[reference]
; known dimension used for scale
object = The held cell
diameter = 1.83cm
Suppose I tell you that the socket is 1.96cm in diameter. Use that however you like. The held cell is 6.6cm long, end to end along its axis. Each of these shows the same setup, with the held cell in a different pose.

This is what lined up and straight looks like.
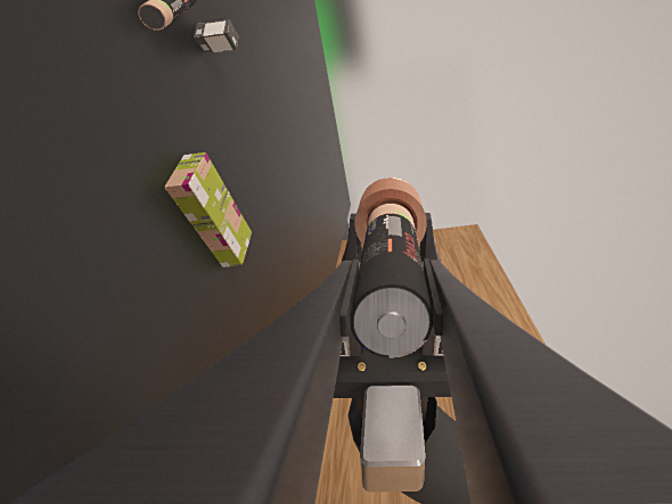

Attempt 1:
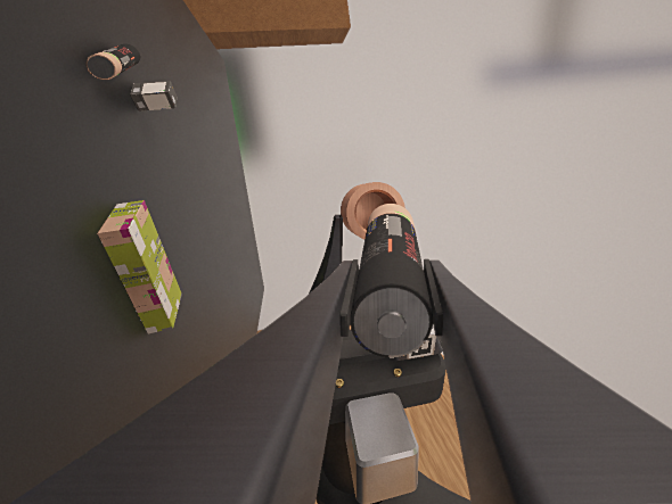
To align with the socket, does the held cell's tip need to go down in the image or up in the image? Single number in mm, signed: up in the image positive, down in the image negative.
+4.0
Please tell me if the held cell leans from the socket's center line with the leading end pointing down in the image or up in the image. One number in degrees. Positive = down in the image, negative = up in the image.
-14
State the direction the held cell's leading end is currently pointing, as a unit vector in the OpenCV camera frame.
[-0.01, -0.22, 0.98]

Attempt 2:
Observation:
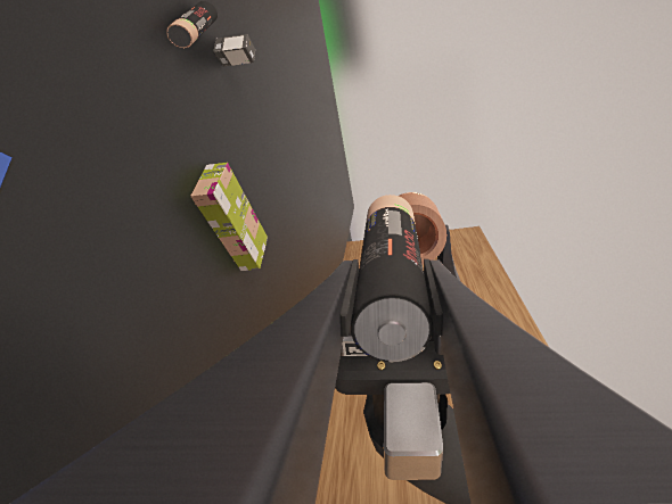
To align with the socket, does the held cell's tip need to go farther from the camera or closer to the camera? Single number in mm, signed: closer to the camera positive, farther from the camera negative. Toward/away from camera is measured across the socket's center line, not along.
-15.2
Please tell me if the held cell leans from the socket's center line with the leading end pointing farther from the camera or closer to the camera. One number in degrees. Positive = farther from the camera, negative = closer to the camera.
-5
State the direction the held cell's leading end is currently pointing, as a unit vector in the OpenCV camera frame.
[-0.01, -0.31, 0.95]

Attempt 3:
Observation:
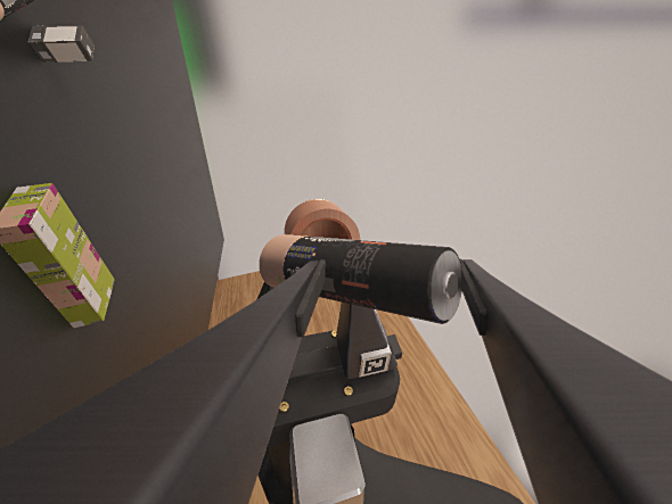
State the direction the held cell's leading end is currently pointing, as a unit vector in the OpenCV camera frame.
[-0.81, 0.03, 0.59]

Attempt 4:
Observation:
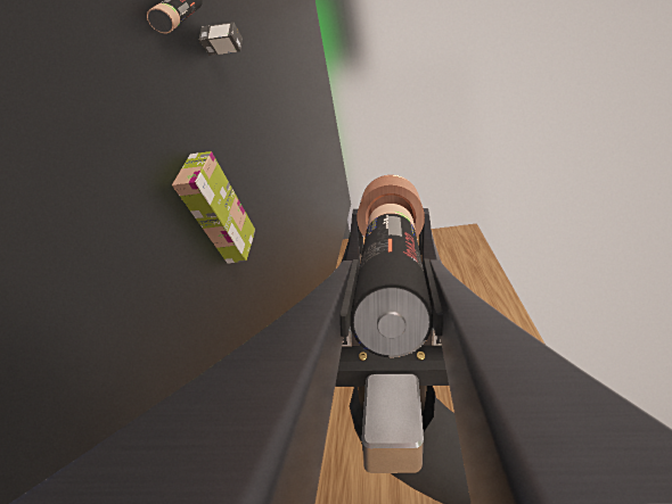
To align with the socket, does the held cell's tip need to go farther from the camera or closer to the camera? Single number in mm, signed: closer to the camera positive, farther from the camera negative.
-0.4
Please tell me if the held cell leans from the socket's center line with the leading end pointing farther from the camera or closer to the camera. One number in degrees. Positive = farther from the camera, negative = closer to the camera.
0
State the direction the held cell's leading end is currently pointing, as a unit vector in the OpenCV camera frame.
[-0.01, -0.22, 0.98]

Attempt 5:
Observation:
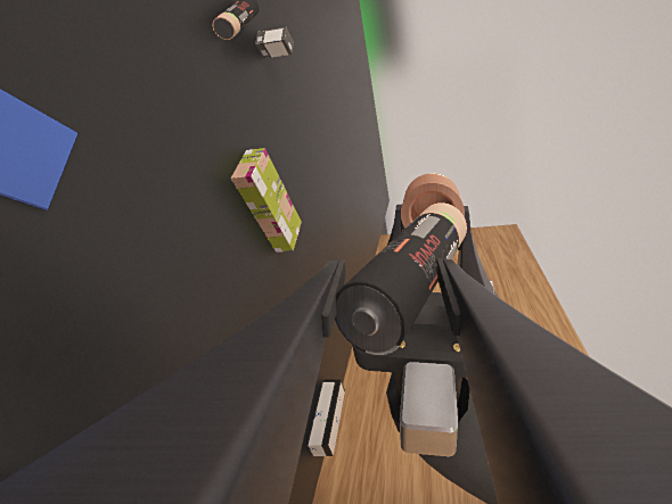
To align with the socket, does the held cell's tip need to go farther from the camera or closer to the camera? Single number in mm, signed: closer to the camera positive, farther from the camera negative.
-2.6
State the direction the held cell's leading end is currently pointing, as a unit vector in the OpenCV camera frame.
[0.39, -0.23, 0.89]

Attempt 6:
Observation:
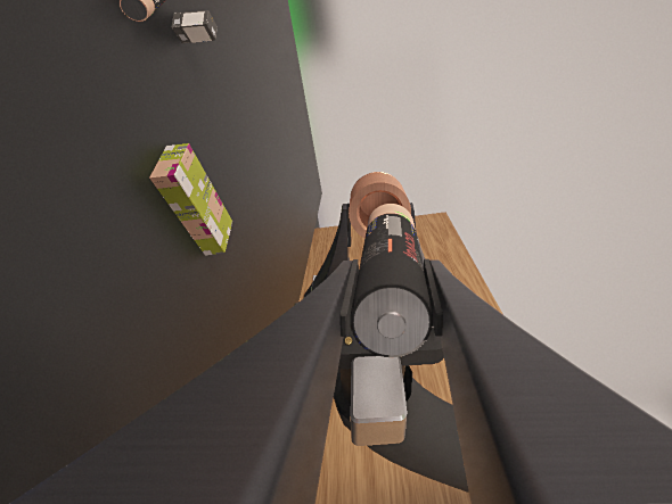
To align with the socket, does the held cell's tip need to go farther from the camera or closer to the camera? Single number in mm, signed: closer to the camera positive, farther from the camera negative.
-2.1
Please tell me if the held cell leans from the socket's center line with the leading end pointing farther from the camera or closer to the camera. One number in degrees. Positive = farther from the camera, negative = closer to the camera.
+3
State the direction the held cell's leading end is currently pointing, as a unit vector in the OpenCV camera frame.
[-0.01, -0.22, 0.98]

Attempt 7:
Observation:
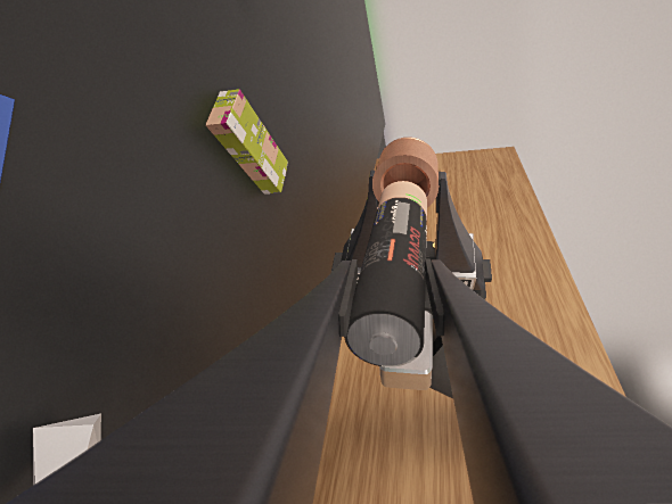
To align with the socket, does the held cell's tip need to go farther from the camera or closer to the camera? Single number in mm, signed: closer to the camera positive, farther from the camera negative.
-1.7
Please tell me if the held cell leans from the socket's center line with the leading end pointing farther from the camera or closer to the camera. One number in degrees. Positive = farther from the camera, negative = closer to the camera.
0
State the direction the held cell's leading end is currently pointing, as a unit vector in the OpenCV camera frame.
[0.10, -0.44, 0.89]
